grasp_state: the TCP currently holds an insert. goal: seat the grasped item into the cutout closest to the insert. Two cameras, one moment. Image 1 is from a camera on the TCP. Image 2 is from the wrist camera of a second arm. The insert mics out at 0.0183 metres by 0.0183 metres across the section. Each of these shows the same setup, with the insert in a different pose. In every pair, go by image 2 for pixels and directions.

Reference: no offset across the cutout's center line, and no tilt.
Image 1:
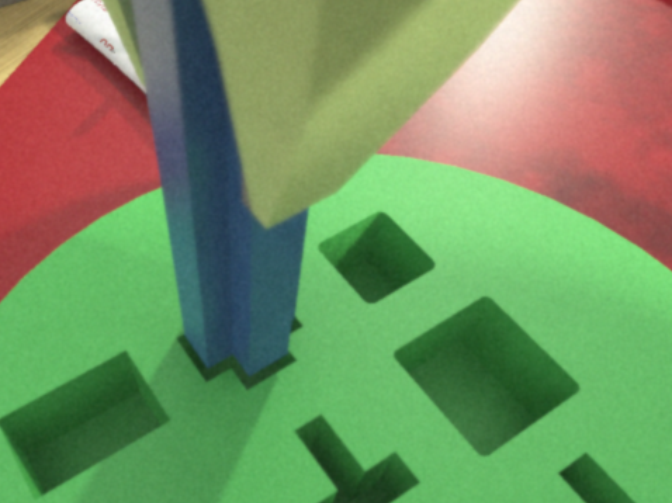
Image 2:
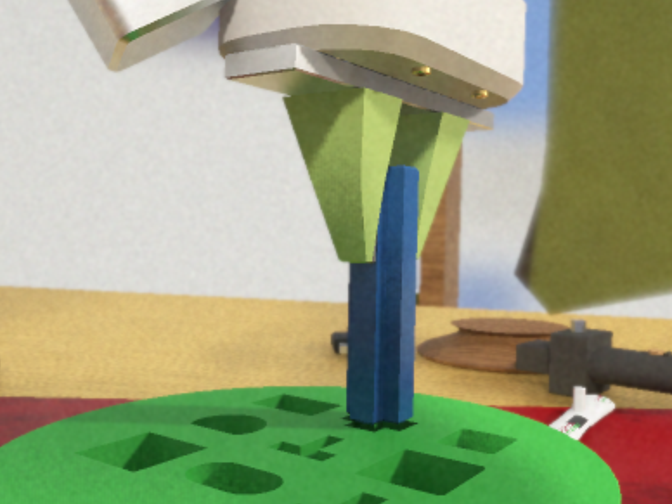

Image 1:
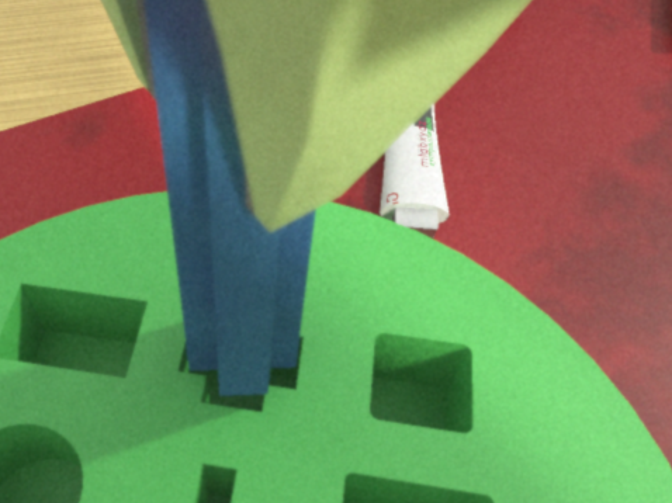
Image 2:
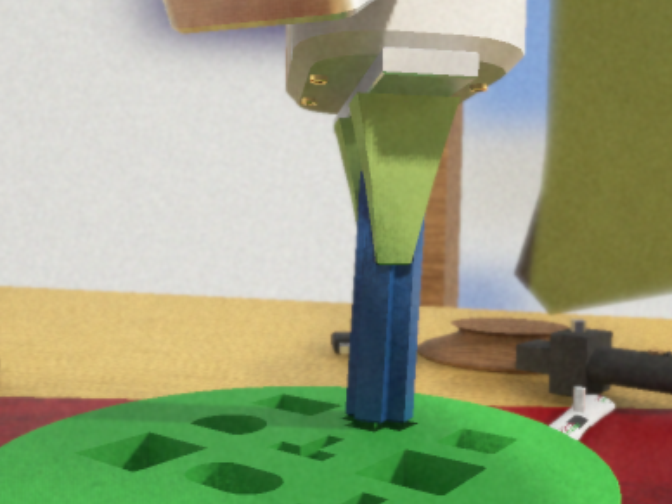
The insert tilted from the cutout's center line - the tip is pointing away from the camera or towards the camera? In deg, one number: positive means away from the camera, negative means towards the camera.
-5
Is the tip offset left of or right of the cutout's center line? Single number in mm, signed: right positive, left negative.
0
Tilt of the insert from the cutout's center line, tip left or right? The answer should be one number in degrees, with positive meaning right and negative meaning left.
-2
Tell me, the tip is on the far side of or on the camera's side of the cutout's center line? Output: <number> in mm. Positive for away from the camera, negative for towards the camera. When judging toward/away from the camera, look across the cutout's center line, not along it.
0
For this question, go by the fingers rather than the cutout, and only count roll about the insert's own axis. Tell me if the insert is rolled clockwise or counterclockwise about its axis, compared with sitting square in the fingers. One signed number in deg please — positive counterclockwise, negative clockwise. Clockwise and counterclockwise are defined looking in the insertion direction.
-31
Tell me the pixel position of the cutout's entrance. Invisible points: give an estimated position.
[379, 420]
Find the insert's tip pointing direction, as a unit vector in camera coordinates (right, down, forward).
[-0.06, 1.00, -0.04]

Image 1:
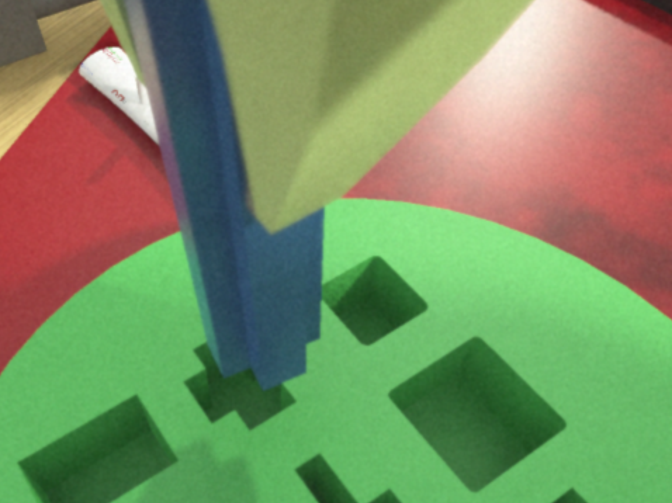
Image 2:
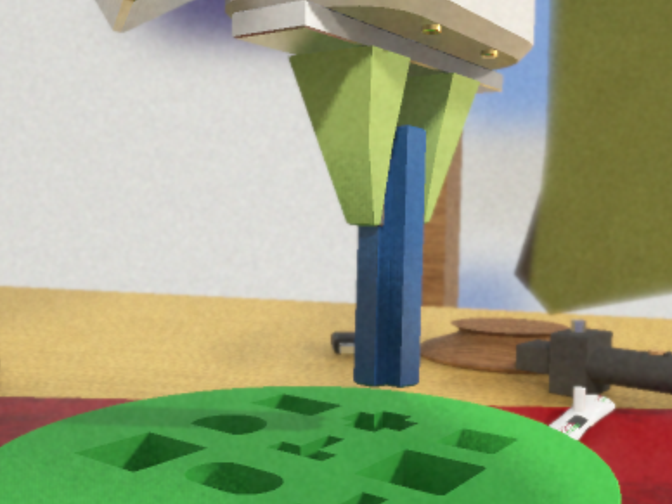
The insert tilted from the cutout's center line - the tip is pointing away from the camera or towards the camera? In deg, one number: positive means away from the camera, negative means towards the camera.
-3
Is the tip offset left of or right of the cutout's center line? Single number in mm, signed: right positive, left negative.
2
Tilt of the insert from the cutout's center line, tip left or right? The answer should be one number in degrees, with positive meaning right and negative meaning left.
0
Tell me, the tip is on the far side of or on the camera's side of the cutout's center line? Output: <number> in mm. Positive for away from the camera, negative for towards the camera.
-4
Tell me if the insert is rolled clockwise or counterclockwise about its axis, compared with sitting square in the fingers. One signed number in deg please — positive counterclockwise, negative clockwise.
-10
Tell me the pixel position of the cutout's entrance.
[379, 420]
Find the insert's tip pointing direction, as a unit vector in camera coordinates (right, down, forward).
[-0.03, 1.00, -0.01]

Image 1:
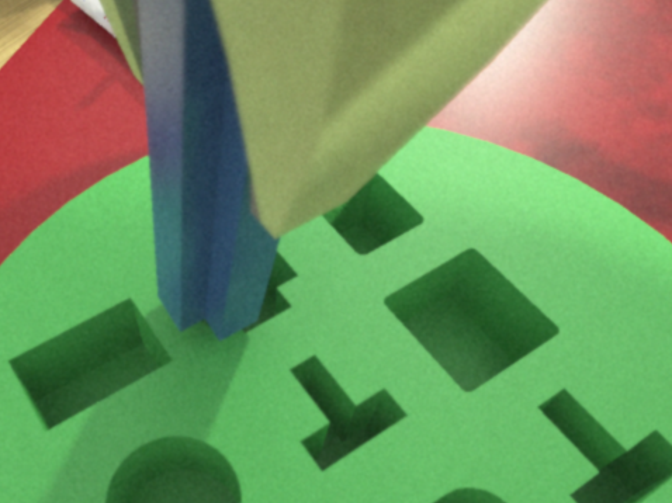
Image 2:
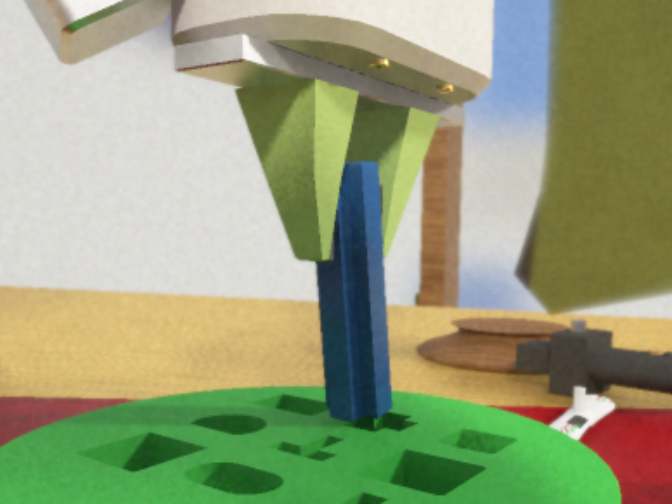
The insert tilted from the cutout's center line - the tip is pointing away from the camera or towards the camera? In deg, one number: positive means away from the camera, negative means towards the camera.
8
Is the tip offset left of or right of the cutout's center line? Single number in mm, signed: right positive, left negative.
-6
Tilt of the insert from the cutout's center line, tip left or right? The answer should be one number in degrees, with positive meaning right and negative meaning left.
5
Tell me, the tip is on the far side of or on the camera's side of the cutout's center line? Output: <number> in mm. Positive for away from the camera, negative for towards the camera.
3
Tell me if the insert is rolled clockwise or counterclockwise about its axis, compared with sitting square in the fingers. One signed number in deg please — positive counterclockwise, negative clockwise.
0
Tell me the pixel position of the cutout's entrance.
[379, 420]
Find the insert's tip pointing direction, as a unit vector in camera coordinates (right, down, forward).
[0.06, 0.98, 0.18]

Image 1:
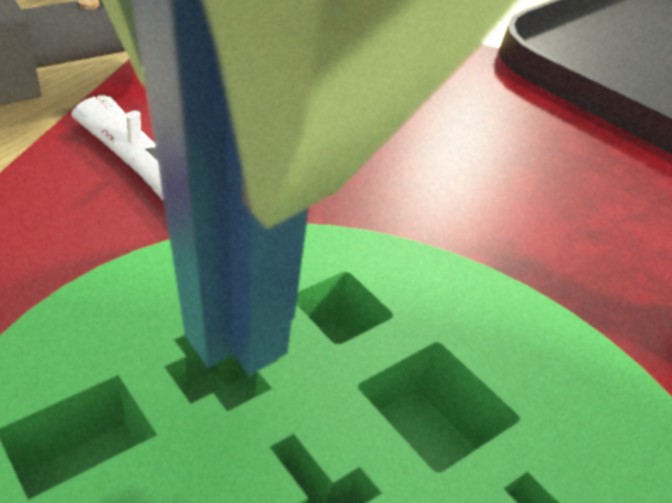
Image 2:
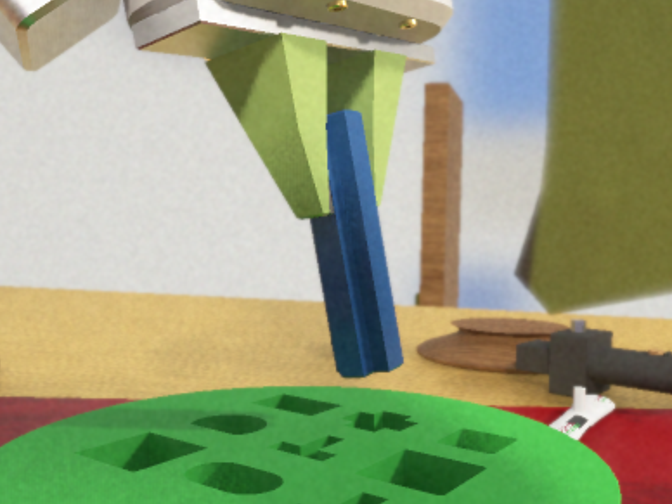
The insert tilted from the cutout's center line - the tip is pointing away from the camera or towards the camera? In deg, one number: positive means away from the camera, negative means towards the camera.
1
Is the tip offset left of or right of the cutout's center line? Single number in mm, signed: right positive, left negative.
-3
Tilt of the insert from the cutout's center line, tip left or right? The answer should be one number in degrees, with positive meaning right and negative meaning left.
11
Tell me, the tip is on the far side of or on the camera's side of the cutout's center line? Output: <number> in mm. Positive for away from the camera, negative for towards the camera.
-4
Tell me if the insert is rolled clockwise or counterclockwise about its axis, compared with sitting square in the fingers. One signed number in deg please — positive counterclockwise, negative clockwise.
0
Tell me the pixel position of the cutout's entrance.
[379, 420]
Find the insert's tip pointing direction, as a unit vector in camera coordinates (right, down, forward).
[0.17, 0.98, 0.05]

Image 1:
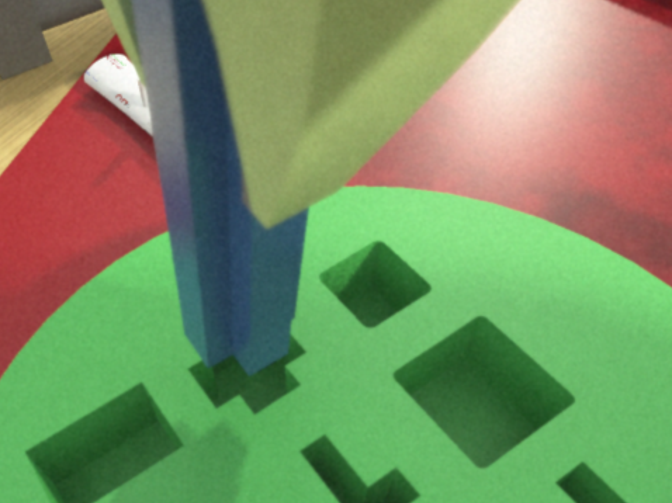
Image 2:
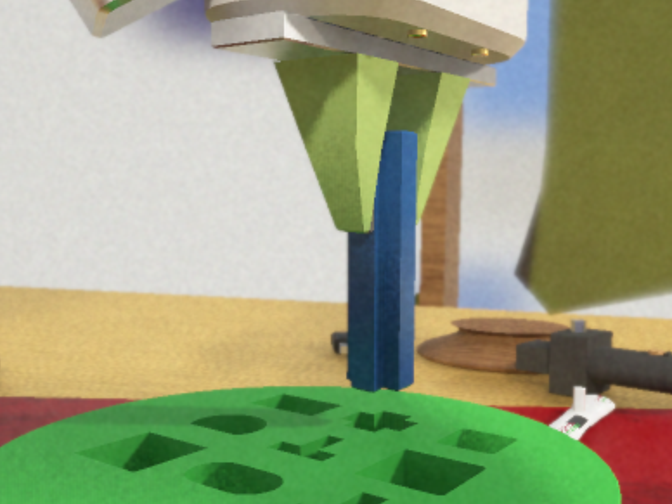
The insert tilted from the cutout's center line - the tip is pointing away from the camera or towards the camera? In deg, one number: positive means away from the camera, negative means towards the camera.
5
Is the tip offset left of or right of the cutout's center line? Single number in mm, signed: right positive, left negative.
0
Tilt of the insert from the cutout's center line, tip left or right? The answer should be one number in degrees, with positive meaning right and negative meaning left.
1
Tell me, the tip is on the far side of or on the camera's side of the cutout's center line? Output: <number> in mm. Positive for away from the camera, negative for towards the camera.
1
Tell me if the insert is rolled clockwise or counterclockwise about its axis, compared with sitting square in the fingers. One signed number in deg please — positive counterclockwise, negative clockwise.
0
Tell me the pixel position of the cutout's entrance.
[379, 420]
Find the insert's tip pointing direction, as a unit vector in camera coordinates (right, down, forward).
[-0.01, 0.99, 0.13]
